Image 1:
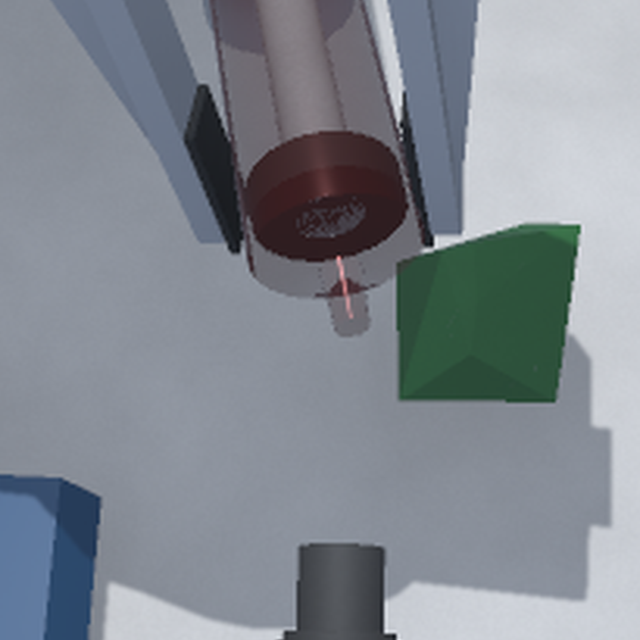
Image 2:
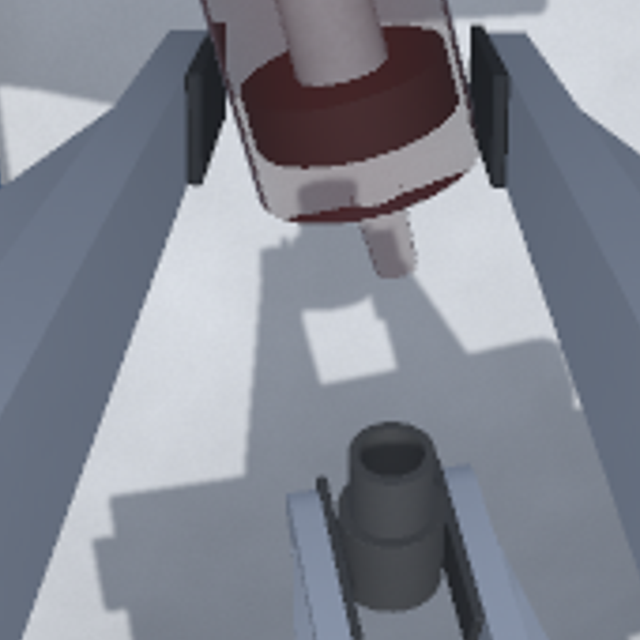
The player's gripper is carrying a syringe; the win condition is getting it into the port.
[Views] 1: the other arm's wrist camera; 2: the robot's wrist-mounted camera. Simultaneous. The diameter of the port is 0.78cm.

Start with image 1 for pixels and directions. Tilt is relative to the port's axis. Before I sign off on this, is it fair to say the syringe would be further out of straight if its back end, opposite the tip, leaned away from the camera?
Yes
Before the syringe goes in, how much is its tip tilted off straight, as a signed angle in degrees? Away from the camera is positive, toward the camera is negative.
-13°
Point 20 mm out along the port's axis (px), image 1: (345, 385)
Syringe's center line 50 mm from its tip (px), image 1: (295, 49)
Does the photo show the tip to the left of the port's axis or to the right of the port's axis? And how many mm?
Right, 1 mm
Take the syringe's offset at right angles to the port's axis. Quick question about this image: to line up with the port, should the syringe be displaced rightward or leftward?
It should be displaced leftward.
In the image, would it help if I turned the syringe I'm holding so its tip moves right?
No
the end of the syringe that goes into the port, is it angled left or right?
right
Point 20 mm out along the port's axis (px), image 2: (392, 330)
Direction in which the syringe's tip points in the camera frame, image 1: [0.16, 0.93, -0.34]
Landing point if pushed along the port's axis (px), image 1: (347, 549)
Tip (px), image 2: (396, 268)
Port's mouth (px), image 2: (391, 452)
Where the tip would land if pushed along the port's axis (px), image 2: (395, 444)
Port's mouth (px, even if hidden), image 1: (341, 547)
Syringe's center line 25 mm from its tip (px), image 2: (338, 53)
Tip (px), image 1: (352, 327)
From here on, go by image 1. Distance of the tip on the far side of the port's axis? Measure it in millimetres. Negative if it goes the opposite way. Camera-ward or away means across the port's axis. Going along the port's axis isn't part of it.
+1
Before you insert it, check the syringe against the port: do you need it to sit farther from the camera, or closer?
Closer
